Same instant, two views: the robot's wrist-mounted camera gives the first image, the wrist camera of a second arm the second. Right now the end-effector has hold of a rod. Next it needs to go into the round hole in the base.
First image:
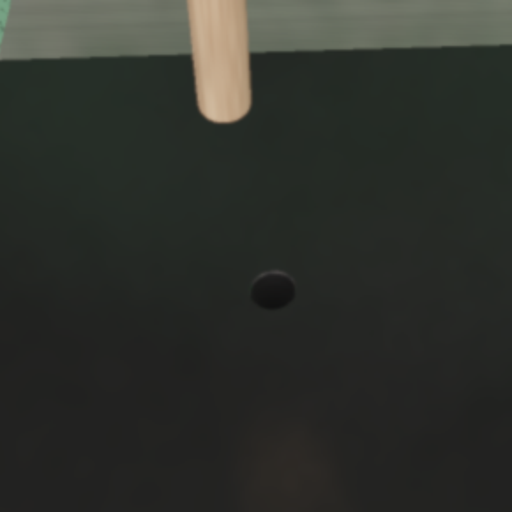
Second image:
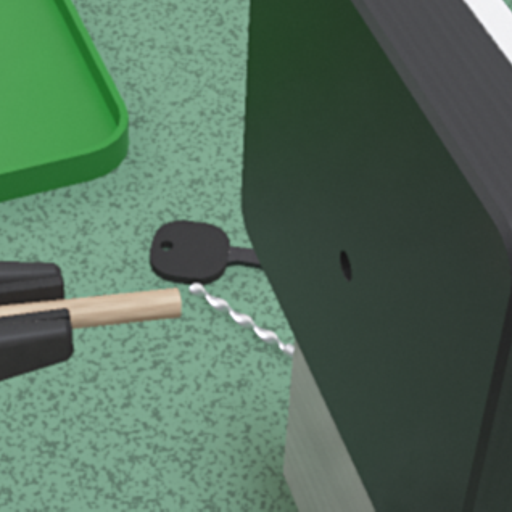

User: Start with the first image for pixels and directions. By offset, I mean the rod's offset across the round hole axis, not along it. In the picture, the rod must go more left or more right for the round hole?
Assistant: More right
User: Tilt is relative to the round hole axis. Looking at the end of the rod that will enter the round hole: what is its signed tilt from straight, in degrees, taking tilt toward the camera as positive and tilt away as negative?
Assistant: -5°
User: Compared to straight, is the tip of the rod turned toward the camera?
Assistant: No
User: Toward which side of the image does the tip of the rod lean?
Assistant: Left
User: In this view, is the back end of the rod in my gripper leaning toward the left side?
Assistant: No
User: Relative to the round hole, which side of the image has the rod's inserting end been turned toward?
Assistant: Left
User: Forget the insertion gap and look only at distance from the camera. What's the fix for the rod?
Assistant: Move it away from the camera.
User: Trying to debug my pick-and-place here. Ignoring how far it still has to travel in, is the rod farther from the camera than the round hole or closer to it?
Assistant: Closer
